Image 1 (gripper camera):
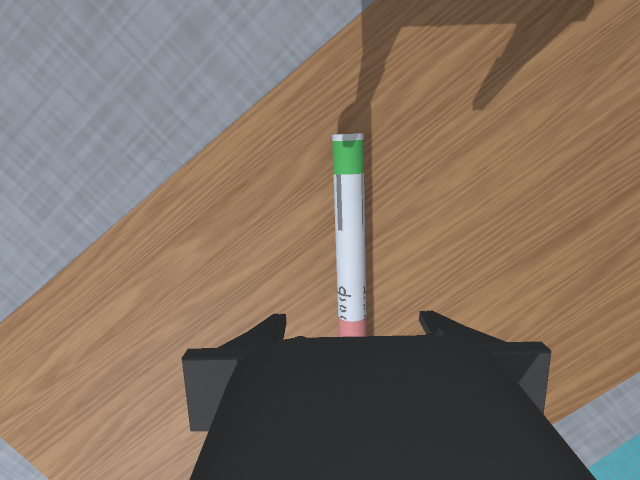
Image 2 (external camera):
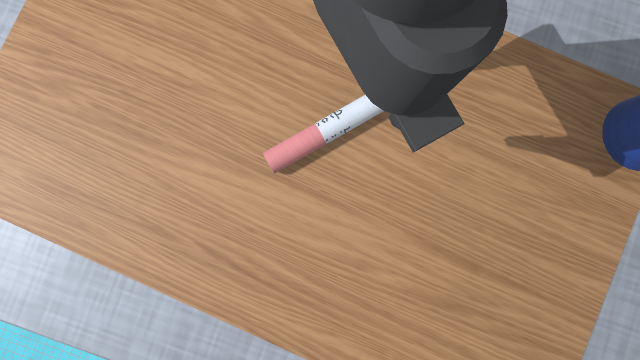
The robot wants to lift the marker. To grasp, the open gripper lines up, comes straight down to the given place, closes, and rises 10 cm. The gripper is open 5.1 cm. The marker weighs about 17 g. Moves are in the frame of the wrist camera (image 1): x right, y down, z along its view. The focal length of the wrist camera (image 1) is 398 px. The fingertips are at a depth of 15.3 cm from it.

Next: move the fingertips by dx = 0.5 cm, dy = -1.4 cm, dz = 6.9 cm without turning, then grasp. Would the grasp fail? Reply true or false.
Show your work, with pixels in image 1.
Open fingertips: (305, 268) and (397, 266)
Their height above the table: 0.6 cm
Way in: clear.
The fingers overlap it by 1.0 cm from their tips.
Width at the pads: 1.5 cm
Once gripped, the pads press on it head-on.
Weight: about 17 g
Center of mass: (351, 265), 0.2 cm horizontally from the middle of where it's gripped
The pads can hold that.
Answer: false
